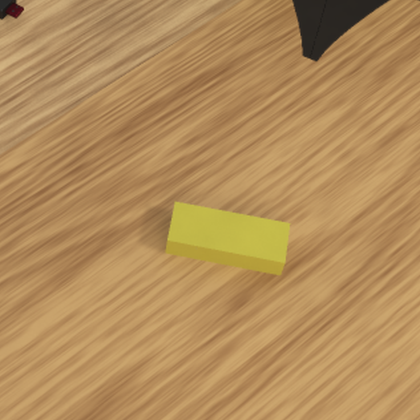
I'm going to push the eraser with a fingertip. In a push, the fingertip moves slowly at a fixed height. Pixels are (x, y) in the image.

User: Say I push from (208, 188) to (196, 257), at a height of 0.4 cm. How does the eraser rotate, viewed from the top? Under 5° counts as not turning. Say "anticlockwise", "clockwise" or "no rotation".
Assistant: anticlockwise
